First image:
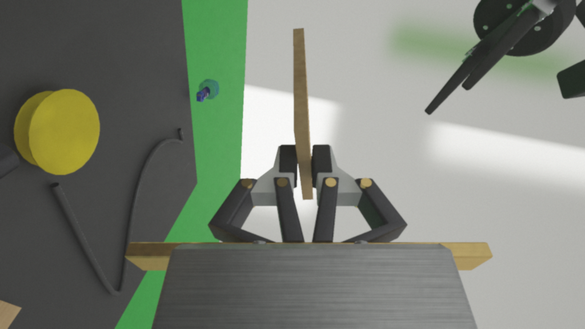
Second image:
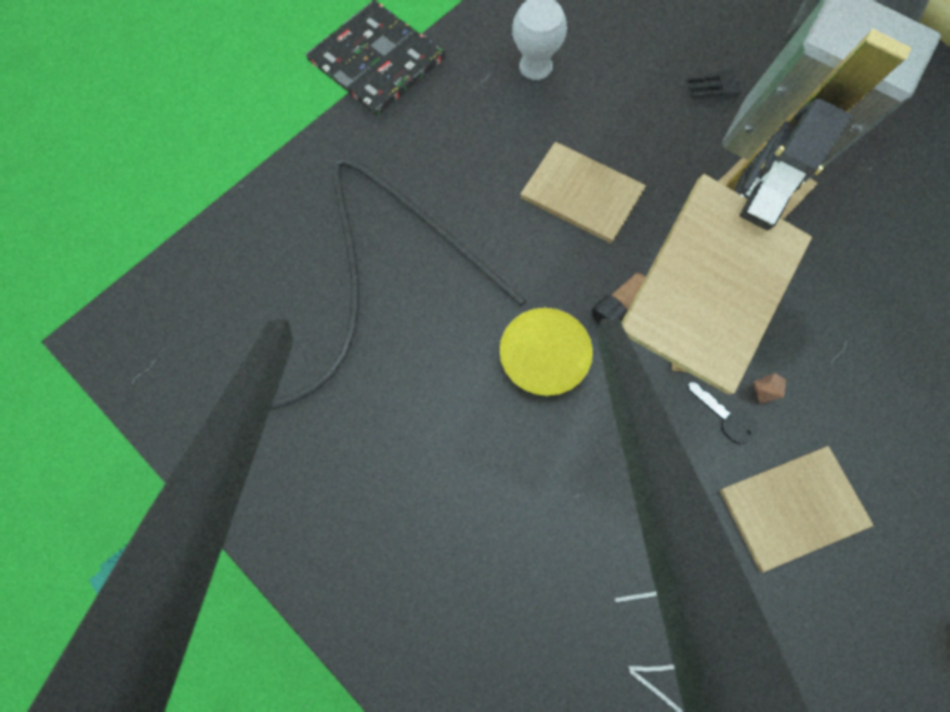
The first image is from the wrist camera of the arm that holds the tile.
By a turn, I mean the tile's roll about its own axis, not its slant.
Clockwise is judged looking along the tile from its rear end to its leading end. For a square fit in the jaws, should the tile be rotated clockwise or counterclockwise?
clockwise
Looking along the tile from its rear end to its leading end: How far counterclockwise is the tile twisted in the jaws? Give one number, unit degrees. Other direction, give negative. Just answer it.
5.4
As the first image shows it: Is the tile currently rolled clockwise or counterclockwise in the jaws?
counterclockwise
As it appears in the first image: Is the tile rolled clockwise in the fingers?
no
